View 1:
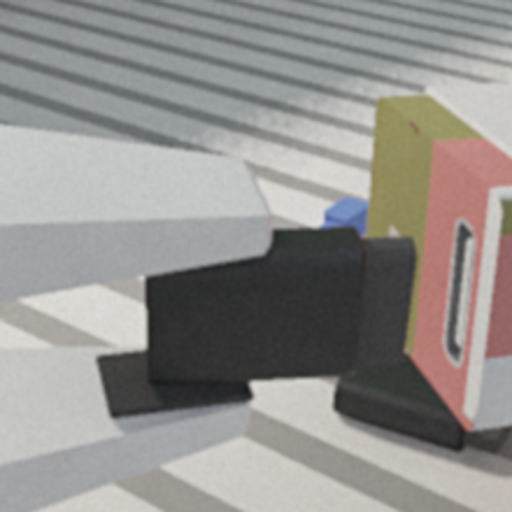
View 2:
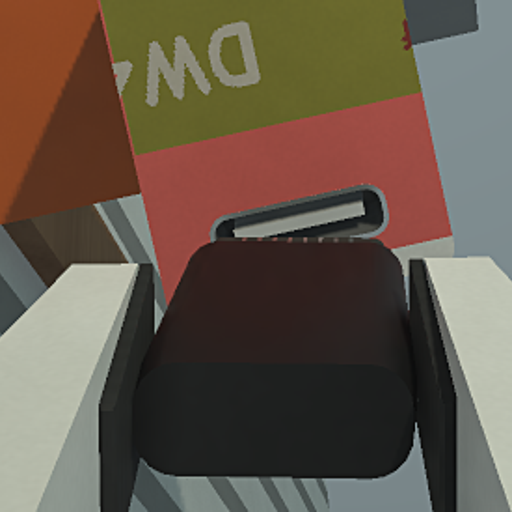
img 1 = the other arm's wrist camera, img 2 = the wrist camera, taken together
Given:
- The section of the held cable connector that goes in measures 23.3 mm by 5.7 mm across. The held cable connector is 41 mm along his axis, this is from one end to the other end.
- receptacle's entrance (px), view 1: (459, 293)
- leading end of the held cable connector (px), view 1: (407, 300)
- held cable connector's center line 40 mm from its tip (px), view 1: (154, 312)
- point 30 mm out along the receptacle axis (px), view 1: (280, 312)
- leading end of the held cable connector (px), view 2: (298, 259)
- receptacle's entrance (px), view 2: (299, 225)
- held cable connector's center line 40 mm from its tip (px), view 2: (273, 412)
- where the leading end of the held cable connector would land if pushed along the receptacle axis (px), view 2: (298, 226)
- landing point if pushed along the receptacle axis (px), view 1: (459, 295)

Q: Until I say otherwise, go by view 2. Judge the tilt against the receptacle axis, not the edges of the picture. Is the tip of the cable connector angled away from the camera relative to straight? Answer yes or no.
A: yes

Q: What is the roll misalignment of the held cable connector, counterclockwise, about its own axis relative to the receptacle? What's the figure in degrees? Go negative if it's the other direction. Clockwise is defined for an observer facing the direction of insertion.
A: -11.8

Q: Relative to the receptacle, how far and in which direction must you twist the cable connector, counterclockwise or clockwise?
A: Twist it 11.8° counterclockwise.

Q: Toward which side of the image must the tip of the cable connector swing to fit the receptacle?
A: Left

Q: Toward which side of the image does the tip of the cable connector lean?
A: Right
